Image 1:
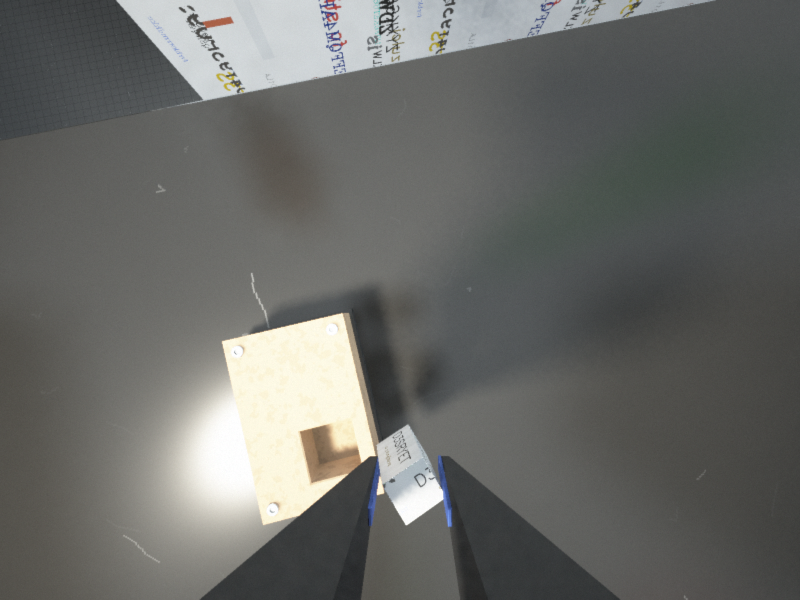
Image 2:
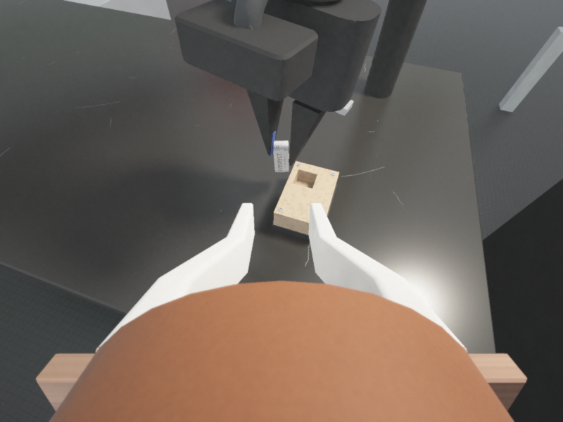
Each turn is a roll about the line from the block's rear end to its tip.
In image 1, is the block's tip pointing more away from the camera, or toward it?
away
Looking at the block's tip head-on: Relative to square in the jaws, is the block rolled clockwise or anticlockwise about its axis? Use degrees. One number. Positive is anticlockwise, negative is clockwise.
-30
